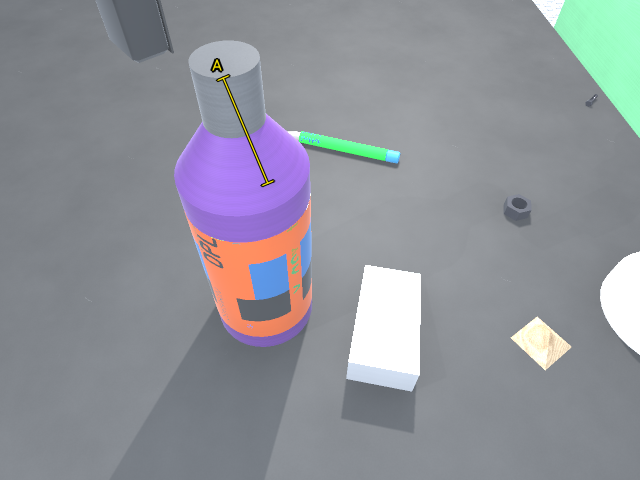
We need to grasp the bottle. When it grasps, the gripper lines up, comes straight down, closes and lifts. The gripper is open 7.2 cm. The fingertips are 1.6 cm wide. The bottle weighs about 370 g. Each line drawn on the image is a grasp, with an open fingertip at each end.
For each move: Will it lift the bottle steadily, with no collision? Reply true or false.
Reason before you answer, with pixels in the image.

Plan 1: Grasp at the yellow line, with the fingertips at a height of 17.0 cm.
Open fingertips: (223, 78) and (267, 183)
Way in: clear.
The fingers overlap it by 1.9 cm from their tips.
Width at the pads: 2.9 cm
Once gripped, the pads press on it head-on.
Weight: about 370 g
Center of mass: (254, 236), 0.1 cm horizontally from the middle of where it's gripped
The pads can hold that.
Answer: true
